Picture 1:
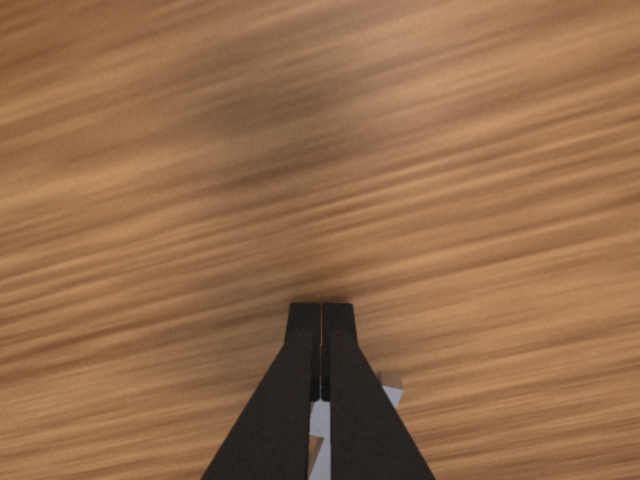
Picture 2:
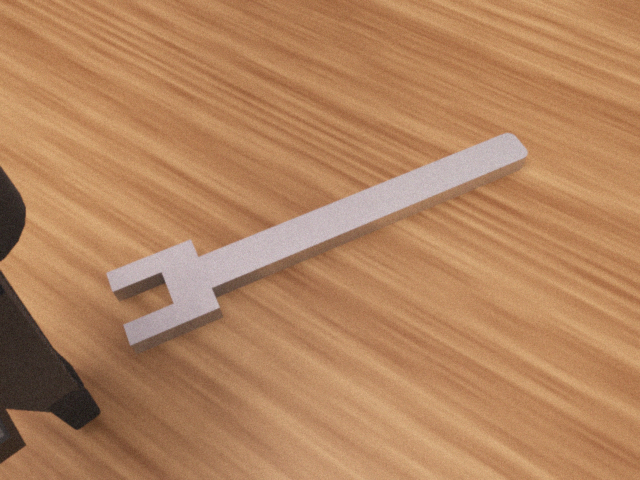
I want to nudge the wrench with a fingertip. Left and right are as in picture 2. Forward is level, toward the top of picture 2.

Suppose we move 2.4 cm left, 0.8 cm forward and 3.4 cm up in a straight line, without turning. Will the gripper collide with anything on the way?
No.
